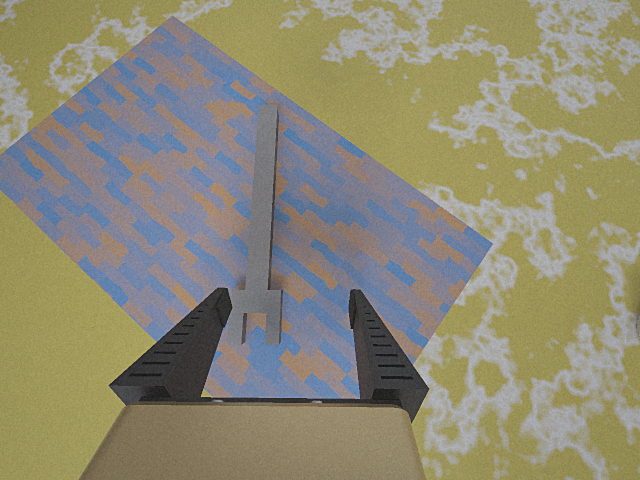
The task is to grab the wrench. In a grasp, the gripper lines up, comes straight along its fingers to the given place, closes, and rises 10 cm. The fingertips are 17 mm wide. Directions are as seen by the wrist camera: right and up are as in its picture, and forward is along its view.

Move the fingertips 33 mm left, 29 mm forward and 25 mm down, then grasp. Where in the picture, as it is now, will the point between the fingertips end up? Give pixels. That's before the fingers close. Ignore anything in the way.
[249, 323]

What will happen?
The fingers miss it, and close on air.
